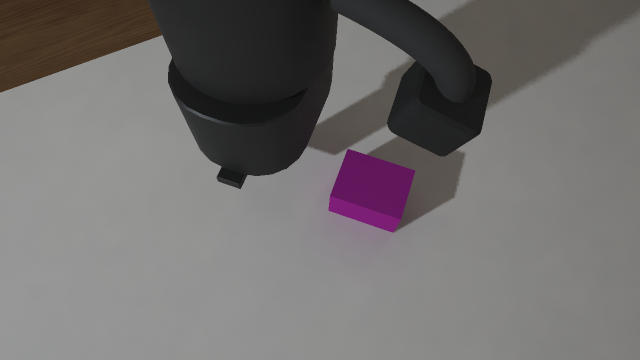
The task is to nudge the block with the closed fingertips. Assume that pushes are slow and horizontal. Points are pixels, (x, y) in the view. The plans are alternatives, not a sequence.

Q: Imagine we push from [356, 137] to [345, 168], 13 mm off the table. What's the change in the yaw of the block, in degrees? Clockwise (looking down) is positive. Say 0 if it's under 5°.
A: -21

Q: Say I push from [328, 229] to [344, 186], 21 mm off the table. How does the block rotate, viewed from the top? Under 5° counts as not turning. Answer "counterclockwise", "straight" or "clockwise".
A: clockwise

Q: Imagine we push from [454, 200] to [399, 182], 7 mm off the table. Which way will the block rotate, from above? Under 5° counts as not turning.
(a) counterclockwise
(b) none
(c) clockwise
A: a
